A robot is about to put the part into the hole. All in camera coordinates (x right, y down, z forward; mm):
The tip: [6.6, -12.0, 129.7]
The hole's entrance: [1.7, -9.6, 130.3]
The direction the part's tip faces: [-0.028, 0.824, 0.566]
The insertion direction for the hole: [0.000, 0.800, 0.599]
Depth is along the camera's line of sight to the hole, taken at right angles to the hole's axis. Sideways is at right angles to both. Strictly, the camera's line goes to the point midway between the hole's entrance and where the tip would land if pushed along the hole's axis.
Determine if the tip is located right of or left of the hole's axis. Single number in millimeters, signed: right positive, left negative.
4.9
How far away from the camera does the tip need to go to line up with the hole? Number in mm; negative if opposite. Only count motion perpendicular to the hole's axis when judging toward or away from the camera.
-1.2
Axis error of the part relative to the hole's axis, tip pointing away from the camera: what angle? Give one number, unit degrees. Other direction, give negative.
-2.4
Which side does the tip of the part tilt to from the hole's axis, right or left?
Left
